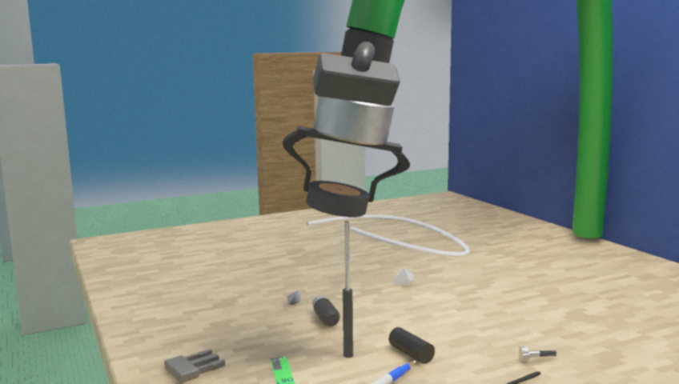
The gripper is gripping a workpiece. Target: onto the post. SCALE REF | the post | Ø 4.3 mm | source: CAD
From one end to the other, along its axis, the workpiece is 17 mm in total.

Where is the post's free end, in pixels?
[346, 221]

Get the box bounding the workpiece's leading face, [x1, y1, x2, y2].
[306, 198, 365, 217]

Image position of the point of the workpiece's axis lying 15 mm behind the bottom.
[339, 191]

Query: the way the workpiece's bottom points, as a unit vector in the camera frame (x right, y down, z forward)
[-0.19, 0.95, 0.23]

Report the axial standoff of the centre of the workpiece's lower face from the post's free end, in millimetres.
12.7 mm

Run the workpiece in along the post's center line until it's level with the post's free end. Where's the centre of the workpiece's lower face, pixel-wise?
[336, 221]

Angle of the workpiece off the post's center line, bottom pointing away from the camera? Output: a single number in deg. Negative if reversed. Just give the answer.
+1

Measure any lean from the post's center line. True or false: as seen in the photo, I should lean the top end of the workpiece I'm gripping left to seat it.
True

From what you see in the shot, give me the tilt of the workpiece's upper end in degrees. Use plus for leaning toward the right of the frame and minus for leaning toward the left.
12°

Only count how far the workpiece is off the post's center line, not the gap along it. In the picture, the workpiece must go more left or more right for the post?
More right

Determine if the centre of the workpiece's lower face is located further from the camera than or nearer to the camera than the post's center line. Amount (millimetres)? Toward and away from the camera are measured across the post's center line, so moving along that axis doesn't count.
Unclear from this view: somewhere between 2.0 mm nearer and 13.0 mm further. A closer look or another angle would help.
